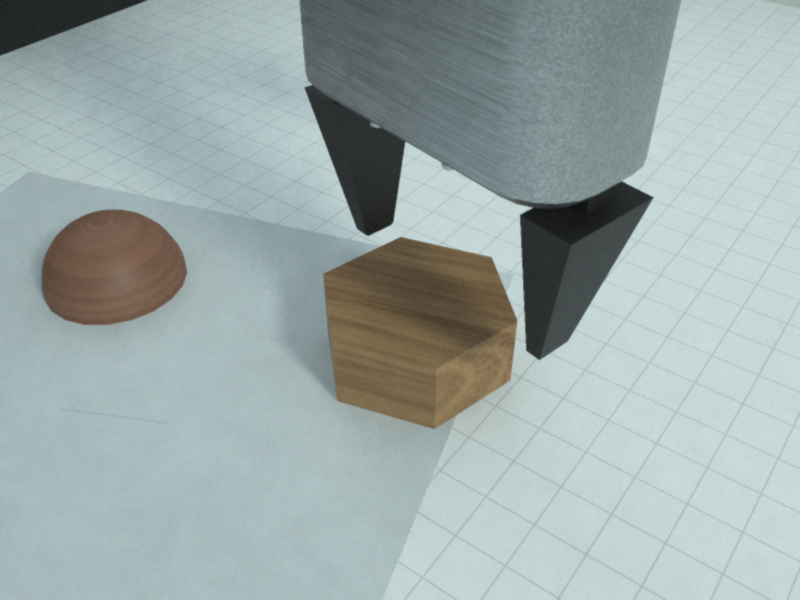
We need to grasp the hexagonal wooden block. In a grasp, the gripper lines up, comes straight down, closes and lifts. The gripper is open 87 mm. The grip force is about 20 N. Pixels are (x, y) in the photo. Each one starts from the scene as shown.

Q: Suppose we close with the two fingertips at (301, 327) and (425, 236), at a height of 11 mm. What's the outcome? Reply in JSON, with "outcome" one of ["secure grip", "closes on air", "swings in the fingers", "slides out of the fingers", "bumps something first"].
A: {"outcome": "slides out of the fingers"}

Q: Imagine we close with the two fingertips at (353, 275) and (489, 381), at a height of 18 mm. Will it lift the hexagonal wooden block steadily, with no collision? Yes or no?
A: Yes

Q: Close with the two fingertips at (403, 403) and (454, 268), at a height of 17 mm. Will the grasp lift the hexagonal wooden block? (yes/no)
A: yes

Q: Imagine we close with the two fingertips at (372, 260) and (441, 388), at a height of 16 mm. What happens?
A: A finger hits the hexagonal wooden block on the way in.

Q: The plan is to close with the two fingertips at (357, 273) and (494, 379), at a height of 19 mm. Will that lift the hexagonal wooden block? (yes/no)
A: yes

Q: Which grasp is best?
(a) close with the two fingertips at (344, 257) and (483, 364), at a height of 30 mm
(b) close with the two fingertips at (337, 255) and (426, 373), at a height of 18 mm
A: (a)

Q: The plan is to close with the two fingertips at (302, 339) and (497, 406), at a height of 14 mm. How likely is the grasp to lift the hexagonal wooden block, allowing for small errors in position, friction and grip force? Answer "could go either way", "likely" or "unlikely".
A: could go either way

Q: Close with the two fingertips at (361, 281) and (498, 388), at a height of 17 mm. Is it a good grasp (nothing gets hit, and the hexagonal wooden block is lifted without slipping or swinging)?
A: Yes

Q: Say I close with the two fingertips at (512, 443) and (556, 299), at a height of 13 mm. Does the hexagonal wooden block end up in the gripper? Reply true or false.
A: false

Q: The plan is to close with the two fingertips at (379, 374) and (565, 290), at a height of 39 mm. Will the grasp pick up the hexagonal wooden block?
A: No.

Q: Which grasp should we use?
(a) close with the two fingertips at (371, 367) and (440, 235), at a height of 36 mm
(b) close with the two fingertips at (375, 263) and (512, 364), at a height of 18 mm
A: (b)
